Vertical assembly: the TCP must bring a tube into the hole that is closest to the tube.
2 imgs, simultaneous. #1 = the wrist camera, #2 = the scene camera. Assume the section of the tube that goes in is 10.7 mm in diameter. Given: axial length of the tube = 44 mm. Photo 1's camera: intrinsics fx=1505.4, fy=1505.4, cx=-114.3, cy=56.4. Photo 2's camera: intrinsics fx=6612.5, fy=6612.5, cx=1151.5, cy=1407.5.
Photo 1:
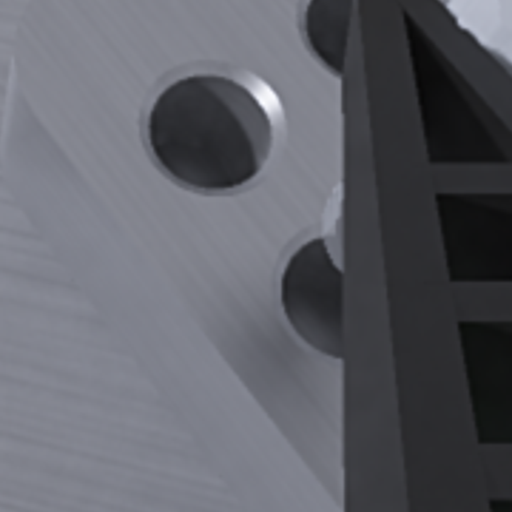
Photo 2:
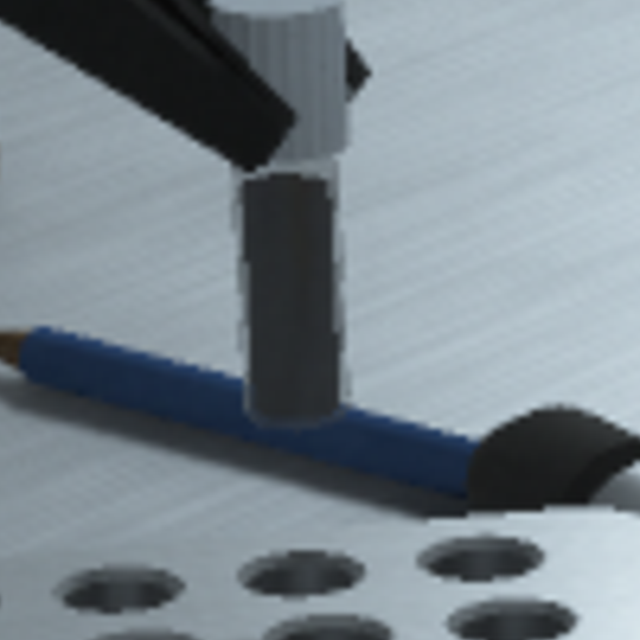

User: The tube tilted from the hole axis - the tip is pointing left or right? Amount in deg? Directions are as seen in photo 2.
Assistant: Left, 0.4°
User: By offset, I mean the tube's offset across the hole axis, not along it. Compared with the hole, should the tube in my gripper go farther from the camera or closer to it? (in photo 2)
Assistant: It should go closer to the camera.
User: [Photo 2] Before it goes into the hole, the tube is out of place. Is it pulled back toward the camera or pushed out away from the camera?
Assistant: Pushed out
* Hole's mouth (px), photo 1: (349, 293)
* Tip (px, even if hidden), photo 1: (389, 236)
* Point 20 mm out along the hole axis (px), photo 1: (418, 223)
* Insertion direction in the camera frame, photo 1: [0.02, 0.41, 0.91]
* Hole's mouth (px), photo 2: (300, 573)
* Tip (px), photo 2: (297, 415)
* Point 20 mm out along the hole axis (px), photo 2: (290, 390)
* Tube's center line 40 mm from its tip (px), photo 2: (278, 32)
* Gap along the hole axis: 17 mm
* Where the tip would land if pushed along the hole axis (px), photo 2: (306, 569)
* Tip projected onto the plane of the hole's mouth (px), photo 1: (333, 293)
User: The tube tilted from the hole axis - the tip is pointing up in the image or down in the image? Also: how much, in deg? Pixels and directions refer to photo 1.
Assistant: 0.0°
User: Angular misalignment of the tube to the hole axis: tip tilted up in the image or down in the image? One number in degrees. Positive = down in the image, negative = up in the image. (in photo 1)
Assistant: 0.0
